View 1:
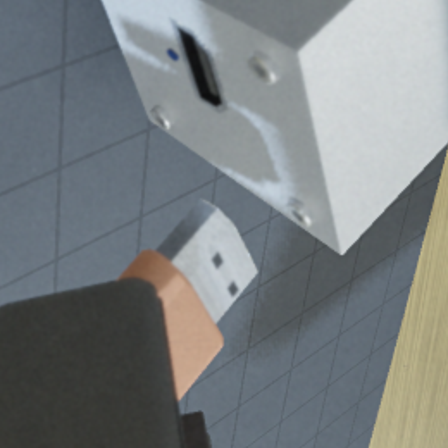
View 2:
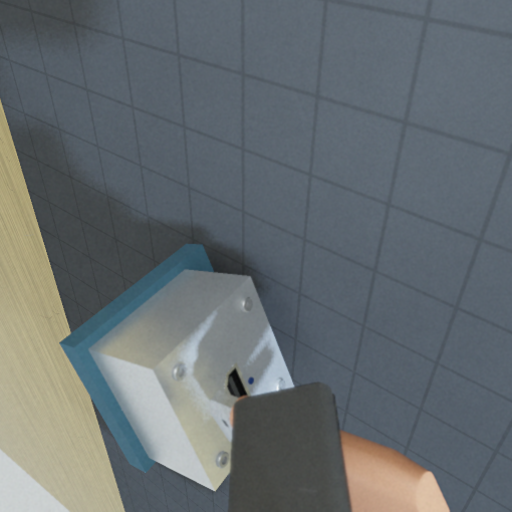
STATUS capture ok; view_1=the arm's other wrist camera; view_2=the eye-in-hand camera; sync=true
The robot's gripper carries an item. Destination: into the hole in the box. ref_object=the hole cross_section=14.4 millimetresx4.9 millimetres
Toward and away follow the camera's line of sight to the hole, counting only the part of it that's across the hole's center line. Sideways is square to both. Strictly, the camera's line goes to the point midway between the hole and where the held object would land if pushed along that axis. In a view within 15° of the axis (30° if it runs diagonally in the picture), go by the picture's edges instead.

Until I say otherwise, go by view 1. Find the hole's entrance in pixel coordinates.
x=201, y=70

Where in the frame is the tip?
x=233, y=239

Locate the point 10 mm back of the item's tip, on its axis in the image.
x=180, y=301

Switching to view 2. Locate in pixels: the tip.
x=225, y=418

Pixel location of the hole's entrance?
x=238, y=394

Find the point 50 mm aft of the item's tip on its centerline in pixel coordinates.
x=428, y=506

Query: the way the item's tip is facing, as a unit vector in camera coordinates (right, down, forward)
[-0.69, 0.01, 0.72]

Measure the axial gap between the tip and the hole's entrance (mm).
12.5 mm

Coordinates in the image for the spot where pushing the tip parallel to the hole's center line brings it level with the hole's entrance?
x=189, y=405

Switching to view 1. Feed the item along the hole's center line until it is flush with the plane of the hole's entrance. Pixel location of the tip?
x=300, y=172

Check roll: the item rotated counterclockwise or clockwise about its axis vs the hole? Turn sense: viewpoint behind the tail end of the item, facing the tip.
counterclockwise

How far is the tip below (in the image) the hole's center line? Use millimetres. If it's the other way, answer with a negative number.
17.5

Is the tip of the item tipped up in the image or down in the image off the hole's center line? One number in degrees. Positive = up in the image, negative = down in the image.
4

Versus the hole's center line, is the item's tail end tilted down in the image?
yes

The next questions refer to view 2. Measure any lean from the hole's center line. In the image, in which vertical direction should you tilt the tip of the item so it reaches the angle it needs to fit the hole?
Down

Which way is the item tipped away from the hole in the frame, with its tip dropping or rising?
rising

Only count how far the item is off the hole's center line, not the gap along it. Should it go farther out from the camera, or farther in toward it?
Farther out from the camera, 16.3 mm.
